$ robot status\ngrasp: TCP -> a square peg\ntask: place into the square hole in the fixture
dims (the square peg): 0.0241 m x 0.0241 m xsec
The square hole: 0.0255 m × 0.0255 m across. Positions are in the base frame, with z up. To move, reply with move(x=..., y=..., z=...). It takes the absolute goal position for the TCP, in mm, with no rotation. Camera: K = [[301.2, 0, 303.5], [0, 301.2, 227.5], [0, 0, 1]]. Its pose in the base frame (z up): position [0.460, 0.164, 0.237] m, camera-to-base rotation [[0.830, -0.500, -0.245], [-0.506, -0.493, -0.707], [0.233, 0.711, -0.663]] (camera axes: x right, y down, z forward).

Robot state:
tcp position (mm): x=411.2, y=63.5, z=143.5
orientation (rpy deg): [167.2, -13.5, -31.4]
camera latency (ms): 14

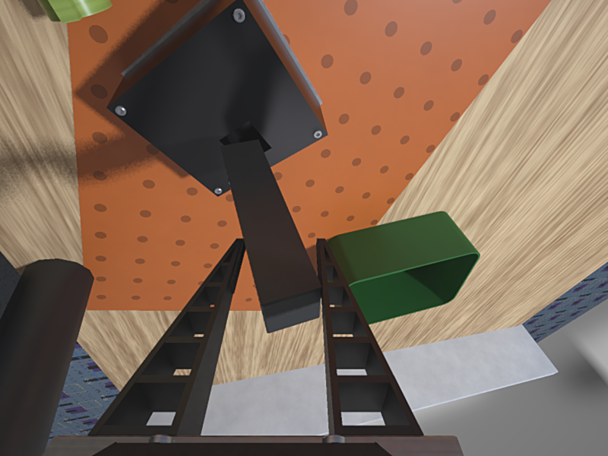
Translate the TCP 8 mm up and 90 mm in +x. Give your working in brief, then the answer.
Now at x=411.2, y=63.5, z=143.5
Move by x=90.0, y=0.0, z=8.0
x: 411.2 + 90.0 = 501.2
y: 63.5 + 0.0 = 63.5
z: 143.5 + 8.0 = 151.5
Answer: move(x=501.2, y=63.5, z=151.5)
